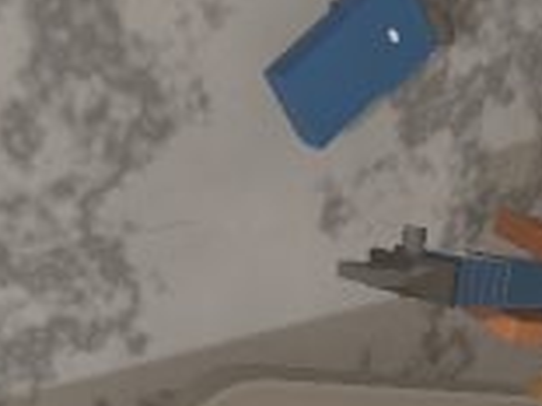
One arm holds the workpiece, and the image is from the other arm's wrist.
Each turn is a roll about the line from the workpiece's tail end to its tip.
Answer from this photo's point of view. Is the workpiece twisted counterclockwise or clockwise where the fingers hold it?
Counterclockwise
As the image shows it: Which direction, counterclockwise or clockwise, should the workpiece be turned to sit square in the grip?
Clockwise
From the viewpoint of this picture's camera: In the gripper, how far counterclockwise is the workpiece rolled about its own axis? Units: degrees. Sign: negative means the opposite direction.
15
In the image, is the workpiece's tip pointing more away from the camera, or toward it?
Toward
